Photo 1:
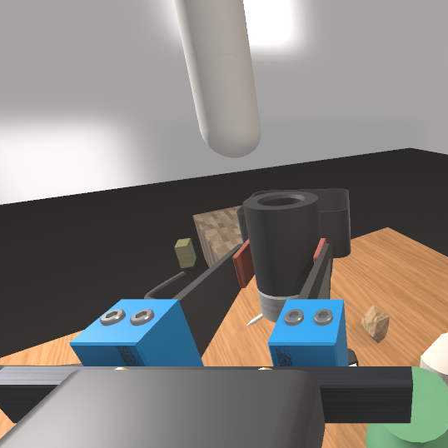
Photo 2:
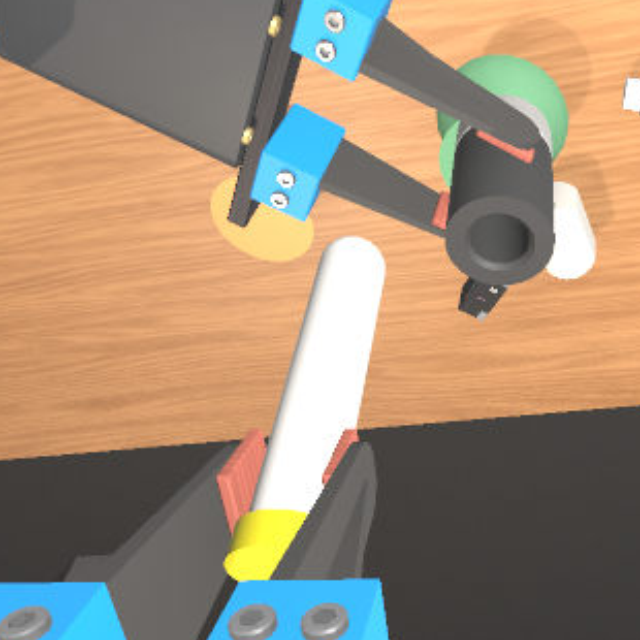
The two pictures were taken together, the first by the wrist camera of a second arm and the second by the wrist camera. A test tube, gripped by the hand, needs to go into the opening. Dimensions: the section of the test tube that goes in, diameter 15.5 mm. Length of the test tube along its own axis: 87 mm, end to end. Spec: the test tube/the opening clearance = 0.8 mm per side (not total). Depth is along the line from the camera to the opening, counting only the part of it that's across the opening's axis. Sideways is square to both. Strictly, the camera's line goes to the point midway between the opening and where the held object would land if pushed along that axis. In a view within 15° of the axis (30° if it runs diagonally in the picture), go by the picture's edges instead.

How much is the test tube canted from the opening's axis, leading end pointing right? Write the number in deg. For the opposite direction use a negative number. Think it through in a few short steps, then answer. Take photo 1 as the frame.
Leading end at [236, 157]
30 mm back along its center line: [216, 39]
If it were straight, that would be at [216, 39]
The difference has a component of 0.0 px right
At about 4.38 px/mm, that's 0.0 / 4.38 = 0.0 mm
Its back end leans asin(0.0 / 30) = 0° that way
Answer: 0

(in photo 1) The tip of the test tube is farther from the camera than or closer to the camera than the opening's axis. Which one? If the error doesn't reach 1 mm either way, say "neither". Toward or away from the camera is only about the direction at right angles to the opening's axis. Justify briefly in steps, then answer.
Photo 1: leading end at [236, 157], opening at [281, 199]
Photo 2: leading end at [357, 248], opening at [499, 243]
Let g be the gap along the axis, d the offset away from photo 1's camera, and s the offset to the right in photo 1
s ≈ -12.9 mm
In photo 1 it looks 13.4 mm out along the axis: 0.97 g + 0.24 d + 0.01 s = 13.4
In photo 2 it looks -35.1 mm across the axis (right is positive): 1.0 d - 0.03 s = -35.1
Solving: g = 22.7 mm, d = -35.5 mm
Answer: closer
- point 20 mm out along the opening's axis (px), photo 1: [276, 153]
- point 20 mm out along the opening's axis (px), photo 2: [497, 290]
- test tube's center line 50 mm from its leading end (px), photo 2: [320, 404]
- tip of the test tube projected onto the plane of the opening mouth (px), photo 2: [370, 194]
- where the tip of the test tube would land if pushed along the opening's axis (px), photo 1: [248, 230]

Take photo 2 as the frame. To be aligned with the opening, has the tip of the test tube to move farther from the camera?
yes

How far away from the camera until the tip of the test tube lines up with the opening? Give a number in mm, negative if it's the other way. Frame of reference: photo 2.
8.7
